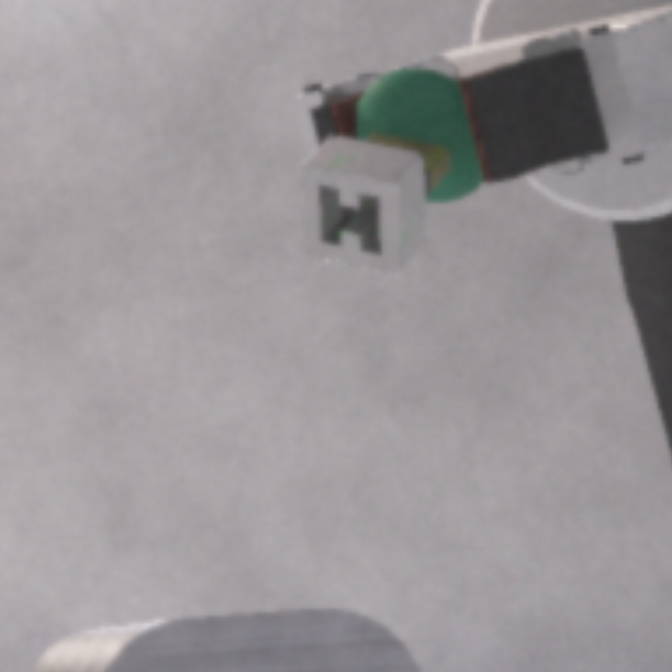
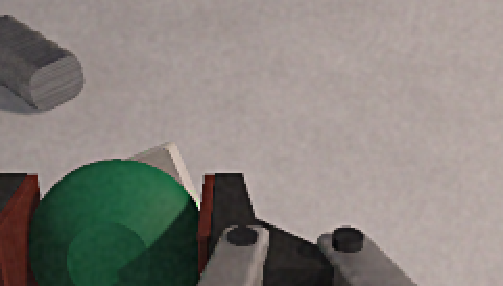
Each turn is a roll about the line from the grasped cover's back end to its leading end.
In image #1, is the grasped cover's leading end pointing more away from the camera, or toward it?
Toward

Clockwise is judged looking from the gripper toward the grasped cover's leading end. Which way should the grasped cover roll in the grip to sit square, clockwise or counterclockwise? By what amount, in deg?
Clockwise, 22.1°

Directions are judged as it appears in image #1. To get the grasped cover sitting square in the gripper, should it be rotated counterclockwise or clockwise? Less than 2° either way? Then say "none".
Counterclockwise

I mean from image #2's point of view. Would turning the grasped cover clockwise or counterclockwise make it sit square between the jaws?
Clockwise
